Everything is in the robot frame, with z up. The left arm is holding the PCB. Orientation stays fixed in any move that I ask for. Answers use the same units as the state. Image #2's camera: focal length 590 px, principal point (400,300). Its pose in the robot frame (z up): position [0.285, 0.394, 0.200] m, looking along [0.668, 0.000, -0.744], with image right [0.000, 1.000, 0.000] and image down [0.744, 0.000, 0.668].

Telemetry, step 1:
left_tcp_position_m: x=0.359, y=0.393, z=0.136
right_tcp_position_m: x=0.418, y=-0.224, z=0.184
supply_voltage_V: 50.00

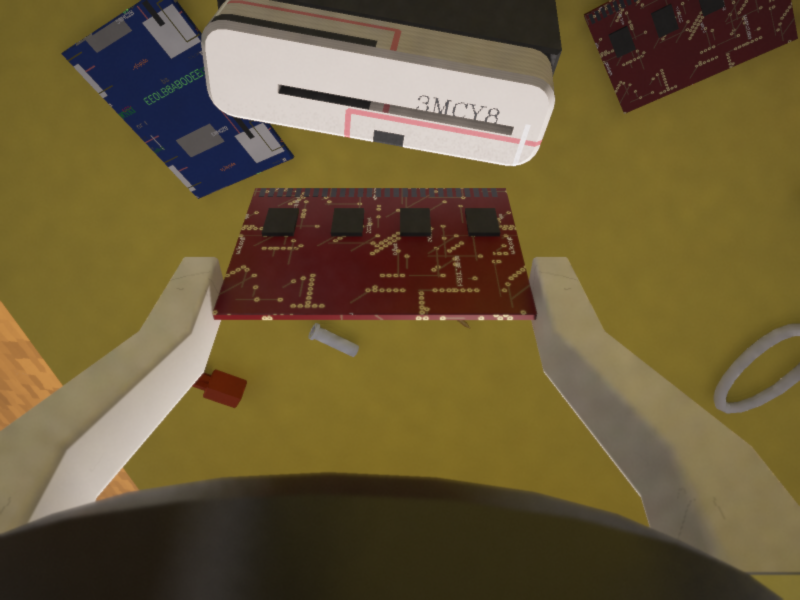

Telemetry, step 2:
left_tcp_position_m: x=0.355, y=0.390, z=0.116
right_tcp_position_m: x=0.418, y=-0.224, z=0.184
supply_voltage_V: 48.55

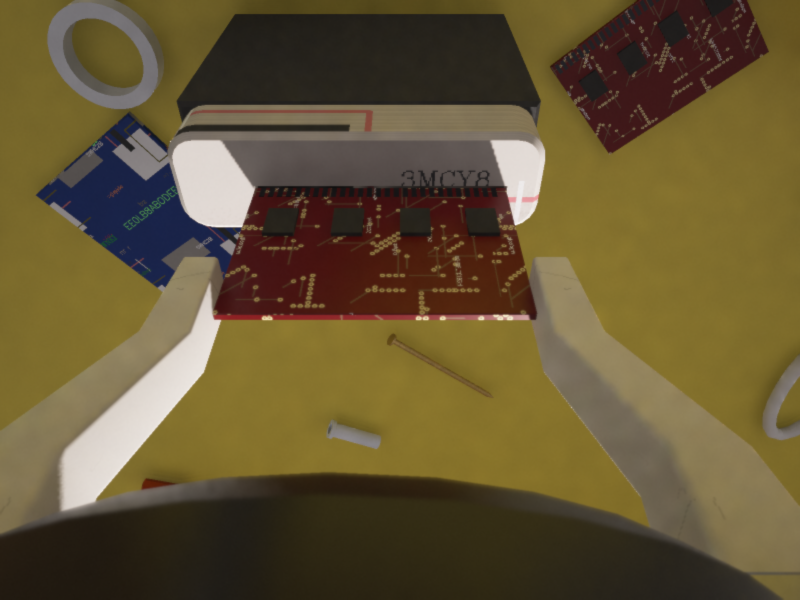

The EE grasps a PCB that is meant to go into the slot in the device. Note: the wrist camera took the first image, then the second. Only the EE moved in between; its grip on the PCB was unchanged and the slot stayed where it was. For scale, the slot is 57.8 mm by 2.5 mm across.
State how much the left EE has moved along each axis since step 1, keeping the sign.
x=-0.004, y=-0.003, z=-0.020
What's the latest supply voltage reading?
48.55 V
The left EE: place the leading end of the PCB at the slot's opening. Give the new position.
x=0.355, y=0.390, z=0.116
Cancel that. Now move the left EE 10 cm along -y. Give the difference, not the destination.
x=0.000, y=-0.100, z=0.000
